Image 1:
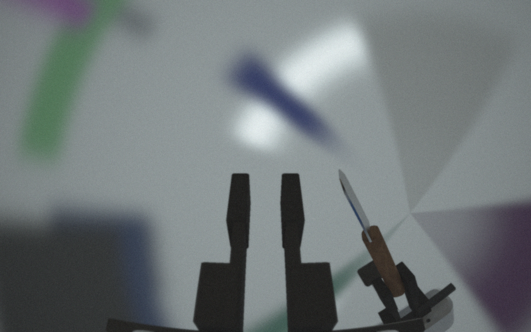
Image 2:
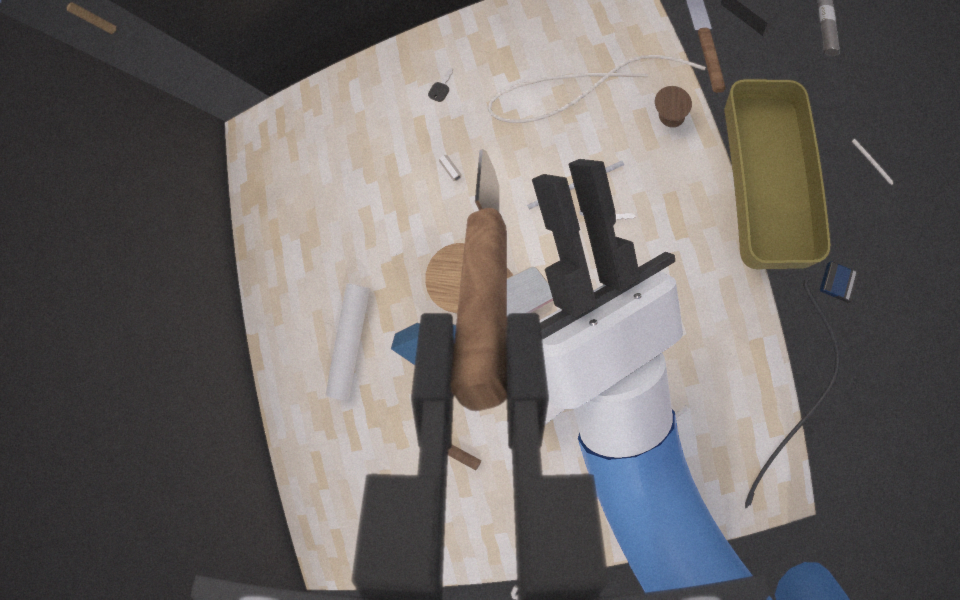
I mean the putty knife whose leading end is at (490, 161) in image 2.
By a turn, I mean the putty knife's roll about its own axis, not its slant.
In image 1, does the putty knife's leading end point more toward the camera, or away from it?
Toward
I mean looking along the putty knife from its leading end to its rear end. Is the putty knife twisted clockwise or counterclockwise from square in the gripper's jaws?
Clockwise
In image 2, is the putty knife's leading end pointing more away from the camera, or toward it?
Away
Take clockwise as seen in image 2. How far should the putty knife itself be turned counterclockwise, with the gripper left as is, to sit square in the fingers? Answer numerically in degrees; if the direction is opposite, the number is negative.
-22
